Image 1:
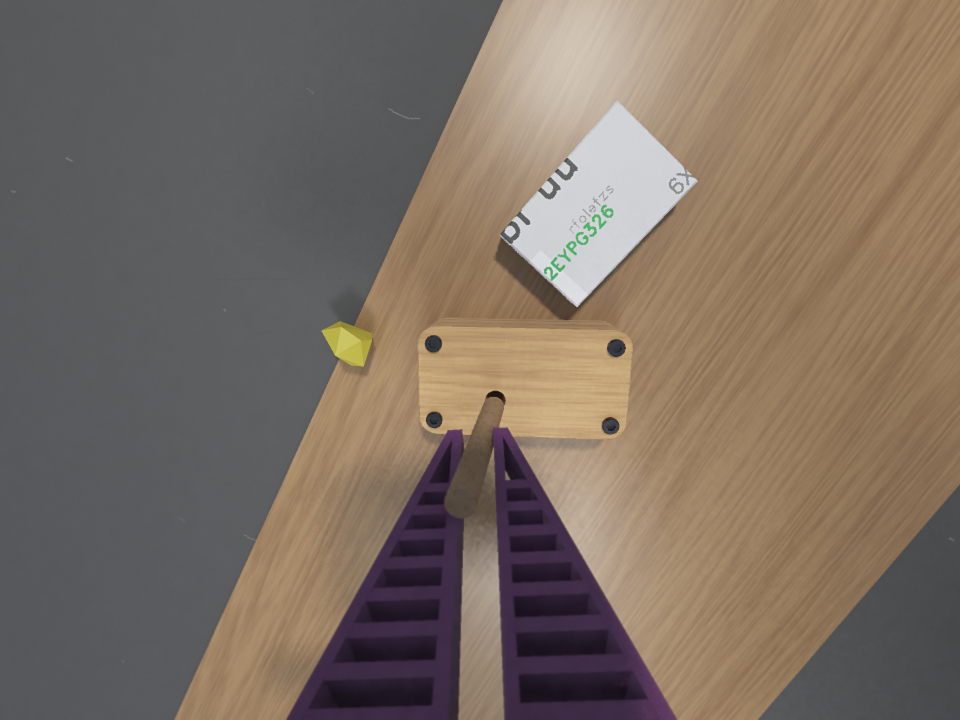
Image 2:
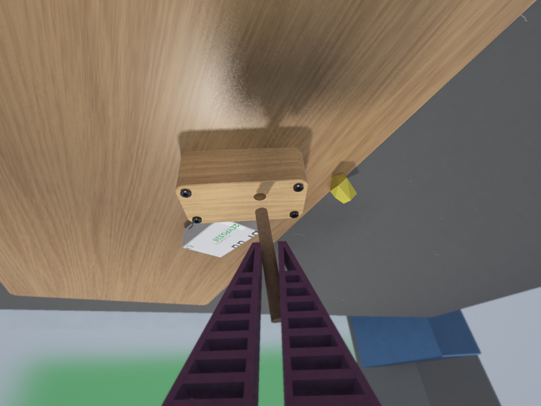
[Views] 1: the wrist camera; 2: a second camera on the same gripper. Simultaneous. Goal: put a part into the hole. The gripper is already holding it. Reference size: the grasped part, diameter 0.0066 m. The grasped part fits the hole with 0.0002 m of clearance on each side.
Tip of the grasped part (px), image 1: [493, 406]
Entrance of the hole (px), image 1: [495, 400]
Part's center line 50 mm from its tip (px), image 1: [464, 491]
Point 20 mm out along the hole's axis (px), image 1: [492, 420]
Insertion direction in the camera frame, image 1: [0.07, -0.21, 0.98]
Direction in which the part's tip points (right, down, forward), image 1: [0.15, -0.26, 0.96]
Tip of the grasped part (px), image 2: [261, 211]
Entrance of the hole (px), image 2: [259, 196]
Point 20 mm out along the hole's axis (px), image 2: [261, 228]
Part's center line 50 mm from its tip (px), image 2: [277, 308]
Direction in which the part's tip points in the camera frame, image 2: [-0.15, -0.78, 0.61]
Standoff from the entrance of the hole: 9 mm
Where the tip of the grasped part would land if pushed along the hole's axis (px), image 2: [260, 197]
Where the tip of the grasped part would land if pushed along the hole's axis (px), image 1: [494, 398]
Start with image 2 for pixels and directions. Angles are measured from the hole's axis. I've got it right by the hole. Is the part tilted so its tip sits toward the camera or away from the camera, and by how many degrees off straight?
Tip away from the camera, 3°
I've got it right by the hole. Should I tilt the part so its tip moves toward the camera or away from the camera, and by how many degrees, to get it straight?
Tip toward the camera, 3°
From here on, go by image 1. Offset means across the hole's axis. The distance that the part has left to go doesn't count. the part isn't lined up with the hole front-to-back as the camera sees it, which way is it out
forward, toward the camera
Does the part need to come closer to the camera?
No.
